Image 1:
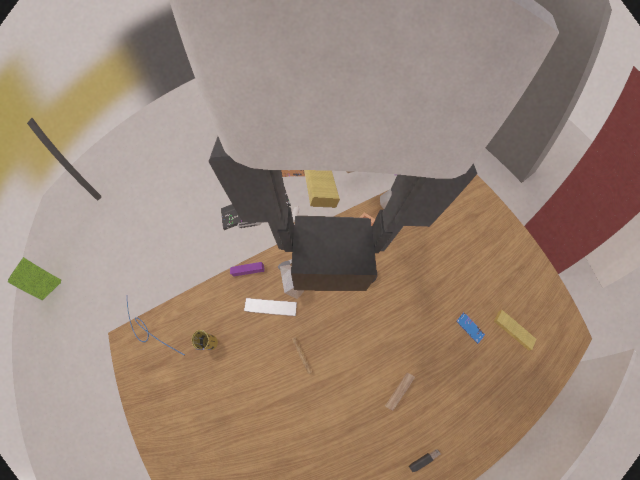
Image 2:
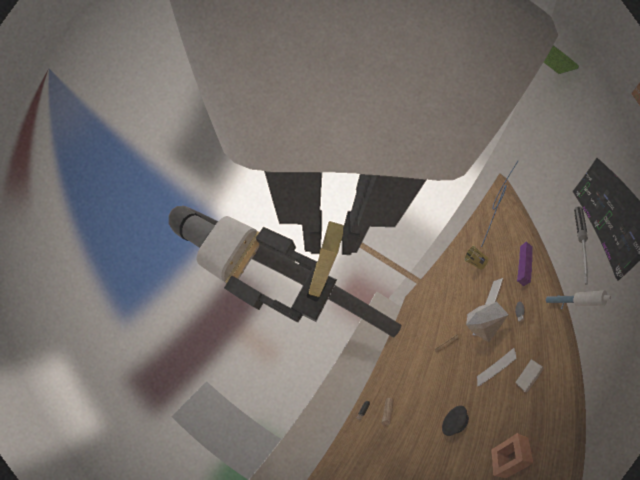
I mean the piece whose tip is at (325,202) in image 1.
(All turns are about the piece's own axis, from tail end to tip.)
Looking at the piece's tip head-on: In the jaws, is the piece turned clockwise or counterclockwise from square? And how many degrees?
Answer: 13° counterclockwise
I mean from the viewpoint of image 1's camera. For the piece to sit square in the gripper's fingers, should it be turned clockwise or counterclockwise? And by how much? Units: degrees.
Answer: 13° clockwise
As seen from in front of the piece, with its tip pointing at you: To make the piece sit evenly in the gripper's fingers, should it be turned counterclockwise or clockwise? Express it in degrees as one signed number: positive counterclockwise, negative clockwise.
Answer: -13
